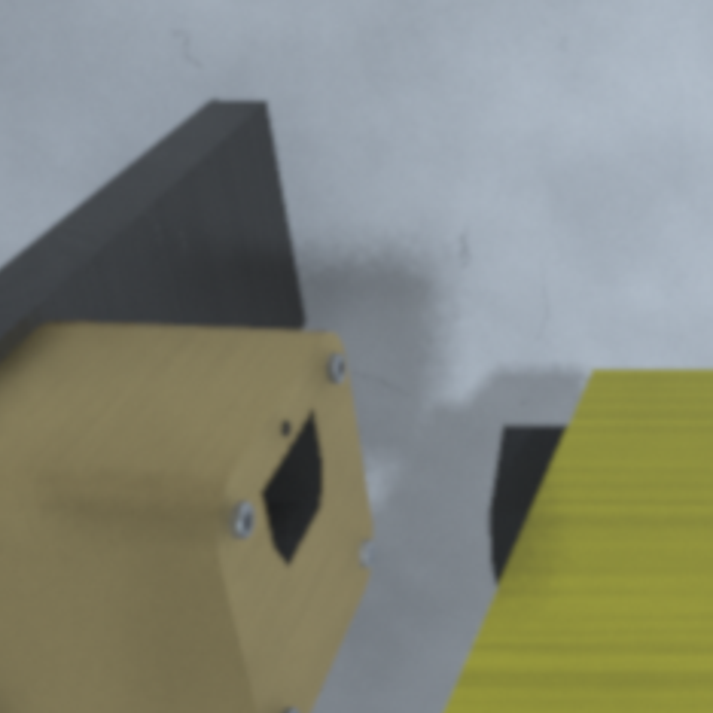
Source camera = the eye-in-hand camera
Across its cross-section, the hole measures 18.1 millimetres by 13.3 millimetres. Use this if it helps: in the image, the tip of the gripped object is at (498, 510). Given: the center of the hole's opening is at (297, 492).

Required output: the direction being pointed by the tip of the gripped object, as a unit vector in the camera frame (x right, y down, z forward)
[-1.00, -0.02, -0.01]
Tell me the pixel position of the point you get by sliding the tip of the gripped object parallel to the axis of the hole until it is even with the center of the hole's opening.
(282, 499)
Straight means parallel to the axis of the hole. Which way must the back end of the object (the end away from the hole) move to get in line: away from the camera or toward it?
Toward it
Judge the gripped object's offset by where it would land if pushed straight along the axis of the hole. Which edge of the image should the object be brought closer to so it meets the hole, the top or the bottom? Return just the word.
top
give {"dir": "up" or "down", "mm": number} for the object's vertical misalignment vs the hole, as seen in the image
{"dir": "down", "mm": 0.9}
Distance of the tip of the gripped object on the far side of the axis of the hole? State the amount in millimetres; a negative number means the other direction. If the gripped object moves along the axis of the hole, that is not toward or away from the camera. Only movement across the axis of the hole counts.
-4.4
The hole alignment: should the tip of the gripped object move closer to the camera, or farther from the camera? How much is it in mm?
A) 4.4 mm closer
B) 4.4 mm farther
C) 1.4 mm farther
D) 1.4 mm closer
B
